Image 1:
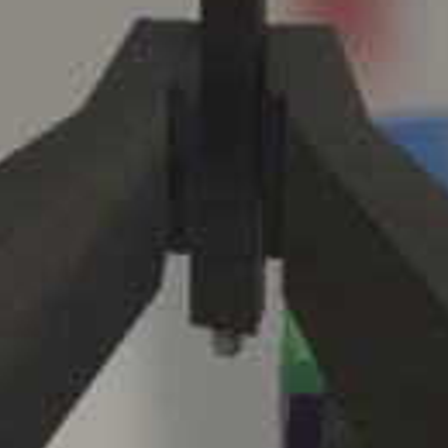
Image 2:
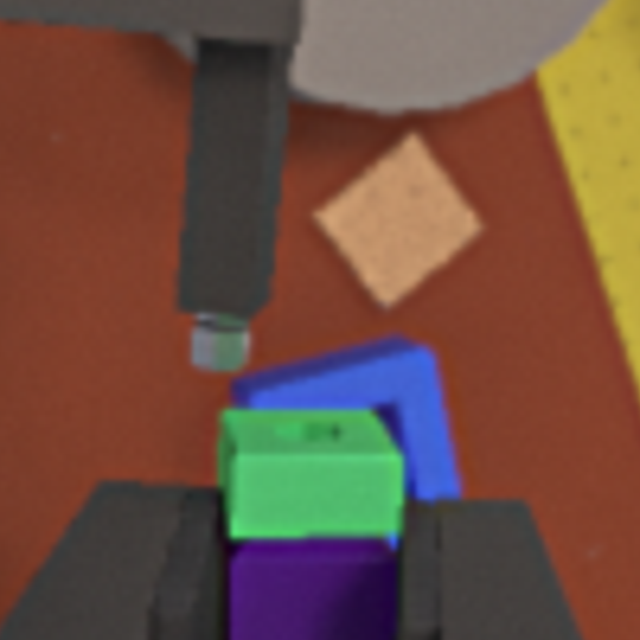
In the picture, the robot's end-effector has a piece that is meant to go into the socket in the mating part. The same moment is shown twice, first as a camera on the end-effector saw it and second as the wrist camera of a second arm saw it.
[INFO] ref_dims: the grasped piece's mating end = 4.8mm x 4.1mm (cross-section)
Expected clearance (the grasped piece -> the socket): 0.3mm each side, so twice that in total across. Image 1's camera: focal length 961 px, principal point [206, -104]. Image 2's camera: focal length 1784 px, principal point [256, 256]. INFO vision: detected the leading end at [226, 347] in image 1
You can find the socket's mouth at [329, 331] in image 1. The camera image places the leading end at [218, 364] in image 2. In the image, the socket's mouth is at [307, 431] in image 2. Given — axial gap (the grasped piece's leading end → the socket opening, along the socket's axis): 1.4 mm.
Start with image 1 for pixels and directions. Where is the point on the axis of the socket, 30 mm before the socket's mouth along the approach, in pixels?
[342, 153]

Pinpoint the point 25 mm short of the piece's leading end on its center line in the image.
[230, 188]

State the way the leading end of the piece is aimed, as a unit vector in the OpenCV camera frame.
[-0.01, 0.98, 0.22]

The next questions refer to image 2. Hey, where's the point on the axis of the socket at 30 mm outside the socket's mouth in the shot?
[318, 15]

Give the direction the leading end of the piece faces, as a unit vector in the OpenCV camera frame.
[-0.09, 0.99, 0.15]

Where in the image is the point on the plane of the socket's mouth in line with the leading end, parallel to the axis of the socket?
[218, 381]

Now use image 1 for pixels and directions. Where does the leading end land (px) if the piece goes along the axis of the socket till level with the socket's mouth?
[226, 356]

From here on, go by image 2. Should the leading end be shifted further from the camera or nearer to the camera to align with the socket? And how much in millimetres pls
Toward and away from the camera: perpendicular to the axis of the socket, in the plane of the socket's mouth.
14.8 mm nearer

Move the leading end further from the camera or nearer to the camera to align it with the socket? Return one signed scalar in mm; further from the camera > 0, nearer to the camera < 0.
-14.8

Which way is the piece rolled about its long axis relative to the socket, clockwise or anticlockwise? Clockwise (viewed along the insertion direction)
clockwise

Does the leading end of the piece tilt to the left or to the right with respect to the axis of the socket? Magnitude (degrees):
4 degrees left

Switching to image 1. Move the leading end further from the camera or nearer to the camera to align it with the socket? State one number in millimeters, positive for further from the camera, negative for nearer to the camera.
7.1

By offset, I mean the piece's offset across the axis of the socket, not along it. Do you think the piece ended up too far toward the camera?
Yes
